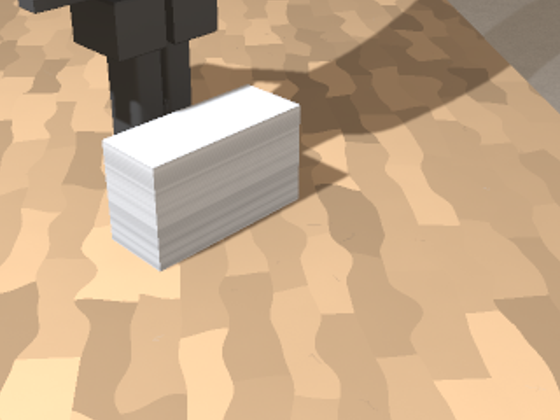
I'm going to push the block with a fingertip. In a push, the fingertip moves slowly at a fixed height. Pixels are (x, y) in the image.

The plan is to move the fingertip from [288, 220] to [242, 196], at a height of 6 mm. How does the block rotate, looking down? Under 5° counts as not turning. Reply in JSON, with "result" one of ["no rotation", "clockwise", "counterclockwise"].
{"result": "counterclockwise"}
